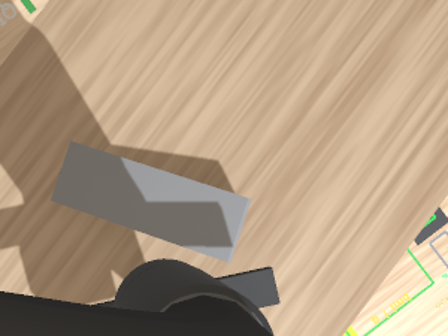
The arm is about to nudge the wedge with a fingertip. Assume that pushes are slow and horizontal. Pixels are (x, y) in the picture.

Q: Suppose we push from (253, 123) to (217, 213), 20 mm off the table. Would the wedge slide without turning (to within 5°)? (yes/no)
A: no

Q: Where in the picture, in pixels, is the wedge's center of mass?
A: (170, 207)

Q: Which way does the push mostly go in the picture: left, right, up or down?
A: down
